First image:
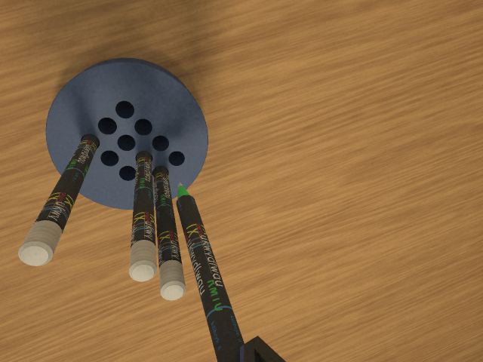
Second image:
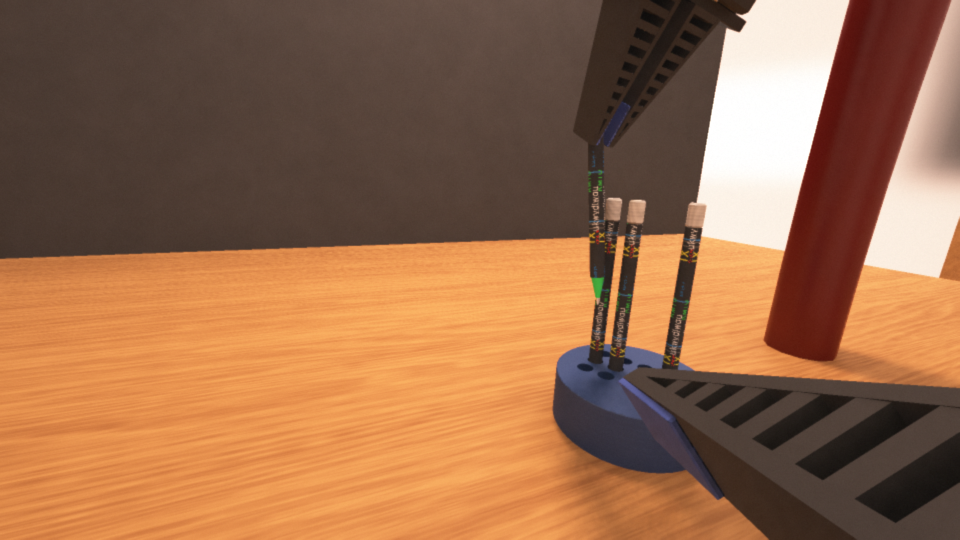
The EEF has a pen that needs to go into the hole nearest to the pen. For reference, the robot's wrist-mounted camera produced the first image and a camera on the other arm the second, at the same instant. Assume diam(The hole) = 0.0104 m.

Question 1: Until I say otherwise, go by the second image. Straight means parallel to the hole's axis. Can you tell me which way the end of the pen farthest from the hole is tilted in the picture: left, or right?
Left
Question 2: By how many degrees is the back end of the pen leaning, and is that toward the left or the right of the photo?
7°, toward the left.
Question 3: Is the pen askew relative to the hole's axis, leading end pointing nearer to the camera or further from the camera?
nearer
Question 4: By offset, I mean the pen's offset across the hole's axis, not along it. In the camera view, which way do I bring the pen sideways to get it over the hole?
To the left
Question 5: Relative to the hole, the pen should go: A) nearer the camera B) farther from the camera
B
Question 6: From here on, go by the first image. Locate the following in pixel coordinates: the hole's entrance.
[176, 158]
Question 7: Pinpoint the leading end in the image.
[179, 183]
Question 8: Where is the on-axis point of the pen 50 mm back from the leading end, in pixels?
[200, 250]
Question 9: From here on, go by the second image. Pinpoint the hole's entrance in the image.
[585, 367]
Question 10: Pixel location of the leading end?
[597, 304]
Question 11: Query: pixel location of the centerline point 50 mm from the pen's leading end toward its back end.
[596, 223]
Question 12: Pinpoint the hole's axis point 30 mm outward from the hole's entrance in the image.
[590, 324]
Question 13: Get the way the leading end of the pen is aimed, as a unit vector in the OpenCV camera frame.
[0.04, 0.99, 0.11]
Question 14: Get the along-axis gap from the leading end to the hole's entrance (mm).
44.8 mm
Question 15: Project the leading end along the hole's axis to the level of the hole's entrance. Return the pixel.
[590, 369]
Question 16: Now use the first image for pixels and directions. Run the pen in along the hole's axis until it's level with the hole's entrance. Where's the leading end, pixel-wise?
[173, 153]
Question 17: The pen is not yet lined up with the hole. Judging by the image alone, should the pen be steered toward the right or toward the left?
Toward the right
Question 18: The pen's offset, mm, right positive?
-1.5 mm
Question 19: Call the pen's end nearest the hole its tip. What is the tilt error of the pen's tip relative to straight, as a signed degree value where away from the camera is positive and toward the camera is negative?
-9°
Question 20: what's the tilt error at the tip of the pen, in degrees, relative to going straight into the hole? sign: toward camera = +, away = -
+9°
